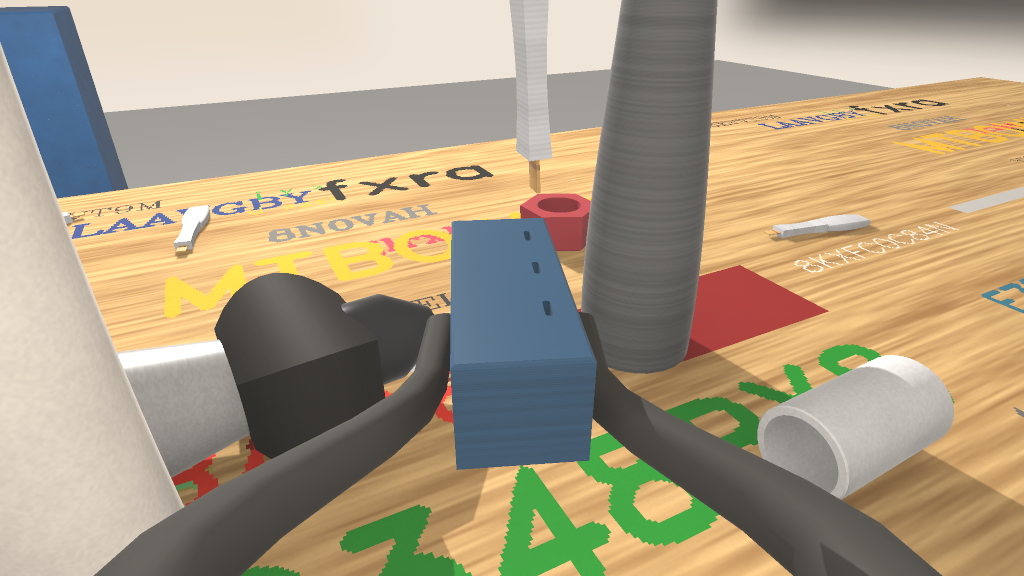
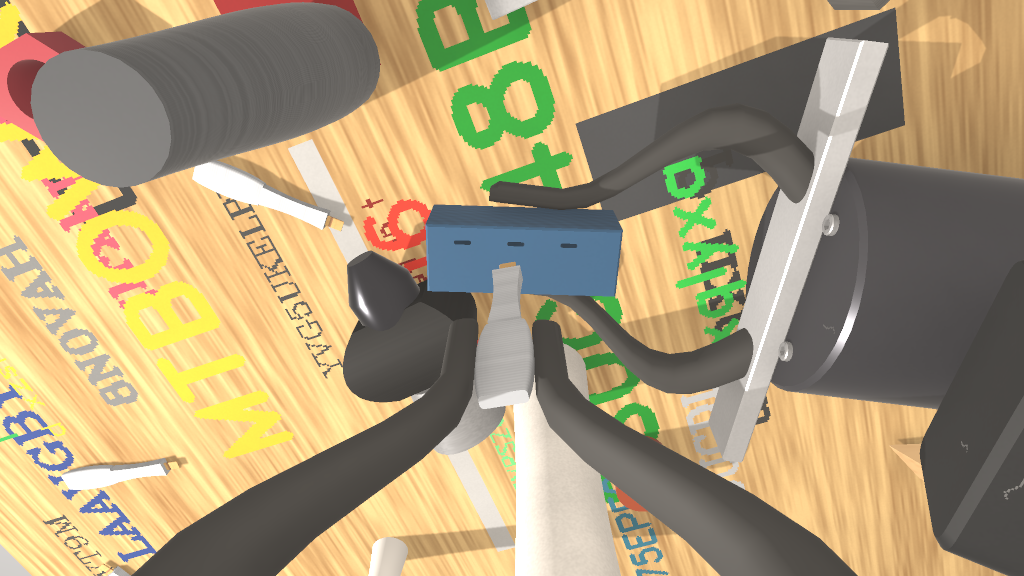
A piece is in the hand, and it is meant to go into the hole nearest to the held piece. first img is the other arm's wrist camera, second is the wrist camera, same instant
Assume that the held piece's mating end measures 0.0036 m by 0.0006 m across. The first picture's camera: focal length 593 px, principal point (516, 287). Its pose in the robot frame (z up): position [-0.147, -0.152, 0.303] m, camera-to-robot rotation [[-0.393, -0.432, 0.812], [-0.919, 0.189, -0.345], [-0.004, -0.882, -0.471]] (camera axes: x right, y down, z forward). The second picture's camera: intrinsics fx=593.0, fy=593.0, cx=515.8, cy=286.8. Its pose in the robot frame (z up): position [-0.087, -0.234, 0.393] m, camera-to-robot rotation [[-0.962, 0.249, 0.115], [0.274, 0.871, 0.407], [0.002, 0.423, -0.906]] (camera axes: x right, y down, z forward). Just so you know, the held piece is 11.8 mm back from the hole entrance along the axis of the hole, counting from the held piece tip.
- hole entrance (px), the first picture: (536, 267)
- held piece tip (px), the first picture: (535, 189)
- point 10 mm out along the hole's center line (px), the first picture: (537, 205)
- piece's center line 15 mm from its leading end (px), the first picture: (531, 83)
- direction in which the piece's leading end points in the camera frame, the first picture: [0.05, 0.88, 0.47]
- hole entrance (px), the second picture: (515, 244)
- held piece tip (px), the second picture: (507, 263)
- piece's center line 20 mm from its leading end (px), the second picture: (506, 309)
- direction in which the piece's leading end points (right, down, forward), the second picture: [0.00, -0.46, 0.89]
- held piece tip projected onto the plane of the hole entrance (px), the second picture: (508, 244)
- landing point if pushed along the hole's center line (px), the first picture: (534, 262)
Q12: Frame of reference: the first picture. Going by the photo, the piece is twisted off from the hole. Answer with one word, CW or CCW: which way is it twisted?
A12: CCW
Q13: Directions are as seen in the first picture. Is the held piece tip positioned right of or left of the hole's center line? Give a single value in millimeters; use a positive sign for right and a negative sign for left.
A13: -0.4
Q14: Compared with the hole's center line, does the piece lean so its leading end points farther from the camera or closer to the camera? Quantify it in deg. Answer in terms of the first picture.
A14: 0 degrees
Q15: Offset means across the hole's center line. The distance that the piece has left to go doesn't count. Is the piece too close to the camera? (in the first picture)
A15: No.
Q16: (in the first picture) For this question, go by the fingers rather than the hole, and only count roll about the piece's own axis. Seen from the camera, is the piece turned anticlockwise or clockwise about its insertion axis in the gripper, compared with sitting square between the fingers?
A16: Anticlockwise
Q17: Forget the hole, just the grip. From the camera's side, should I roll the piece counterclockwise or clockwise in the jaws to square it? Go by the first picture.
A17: clockwise
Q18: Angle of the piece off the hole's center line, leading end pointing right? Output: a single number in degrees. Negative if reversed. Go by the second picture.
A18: 0
